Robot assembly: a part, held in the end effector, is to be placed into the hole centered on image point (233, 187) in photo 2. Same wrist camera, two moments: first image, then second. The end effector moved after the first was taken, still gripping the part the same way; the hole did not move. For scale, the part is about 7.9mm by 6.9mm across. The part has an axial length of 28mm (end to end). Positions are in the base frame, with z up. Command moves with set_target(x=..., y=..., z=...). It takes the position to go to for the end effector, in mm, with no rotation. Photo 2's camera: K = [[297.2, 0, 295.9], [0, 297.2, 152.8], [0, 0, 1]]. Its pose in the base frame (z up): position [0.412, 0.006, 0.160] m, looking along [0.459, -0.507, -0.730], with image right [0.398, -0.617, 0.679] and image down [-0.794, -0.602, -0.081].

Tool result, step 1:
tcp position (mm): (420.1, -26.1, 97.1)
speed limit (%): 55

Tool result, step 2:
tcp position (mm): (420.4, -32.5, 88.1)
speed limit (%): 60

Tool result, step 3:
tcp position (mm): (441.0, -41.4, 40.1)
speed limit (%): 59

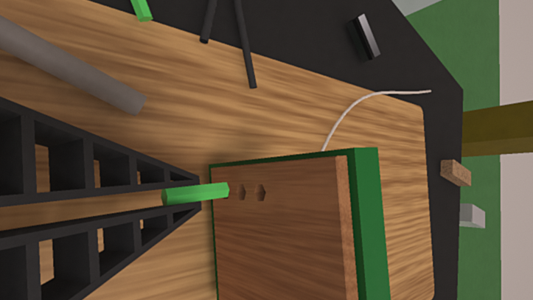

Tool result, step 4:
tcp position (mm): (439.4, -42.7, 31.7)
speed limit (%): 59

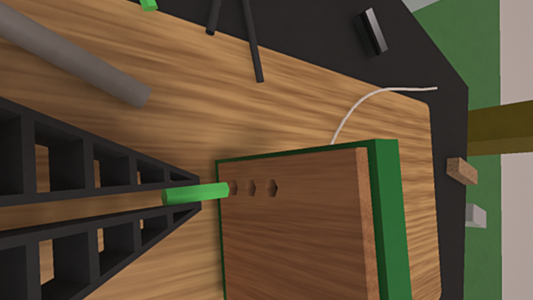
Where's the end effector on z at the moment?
31.7 mm
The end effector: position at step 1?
(420.1, -26.1, 97.1)
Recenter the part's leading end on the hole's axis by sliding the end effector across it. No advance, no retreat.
set_target(x=439.6, y=-42.6, z=29.0)
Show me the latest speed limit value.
59%
